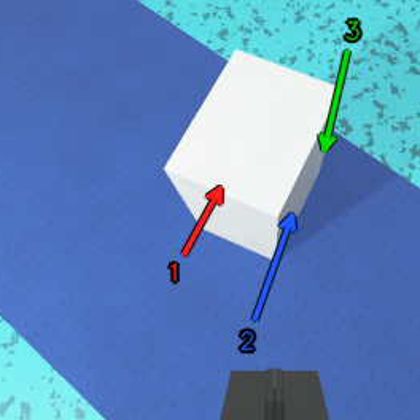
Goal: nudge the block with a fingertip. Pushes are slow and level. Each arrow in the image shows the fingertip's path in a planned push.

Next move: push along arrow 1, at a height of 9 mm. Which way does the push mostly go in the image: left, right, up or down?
up

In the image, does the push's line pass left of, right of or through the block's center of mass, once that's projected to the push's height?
Left of it

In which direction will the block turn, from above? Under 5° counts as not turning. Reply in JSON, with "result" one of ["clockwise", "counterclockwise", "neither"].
{"result": "clockwise"}
